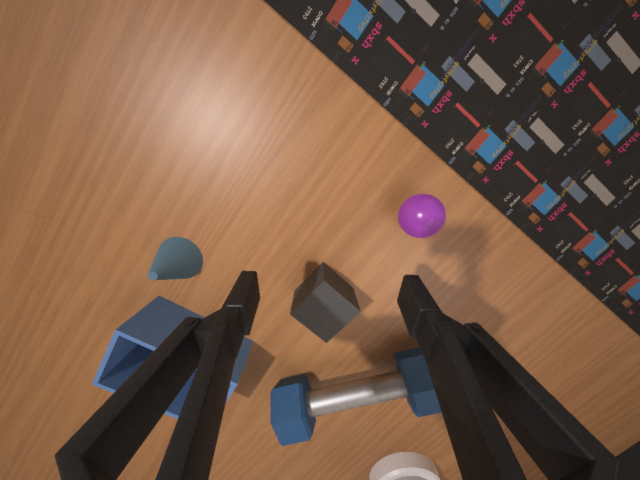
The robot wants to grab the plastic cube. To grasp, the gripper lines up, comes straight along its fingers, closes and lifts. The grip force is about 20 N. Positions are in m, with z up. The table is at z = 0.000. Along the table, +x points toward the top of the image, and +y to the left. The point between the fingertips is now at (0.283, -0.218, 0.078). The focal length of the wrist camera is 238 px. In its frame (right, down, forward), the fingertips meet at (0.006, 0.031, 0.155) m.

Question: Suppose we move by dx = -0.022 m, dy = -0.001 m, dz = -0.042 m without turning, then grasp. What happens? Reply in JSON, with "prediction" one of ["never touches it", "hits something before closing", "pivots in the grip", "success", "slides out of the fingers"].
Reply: {"prediction": "slides out of the fingers"}

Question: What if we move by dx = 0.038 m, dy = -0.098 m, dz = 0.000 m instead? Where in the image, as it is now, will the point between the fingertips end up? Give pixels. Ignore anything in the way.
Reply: (491, 229)

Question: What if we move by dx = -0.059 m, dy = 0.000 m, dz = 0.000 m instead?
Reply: (328, 361)

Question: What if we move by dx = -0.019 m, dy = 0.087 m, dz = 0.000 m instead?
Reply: (199, 312)

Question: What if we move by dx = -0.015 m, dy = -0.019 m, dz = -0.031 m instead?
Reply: (350, 285)
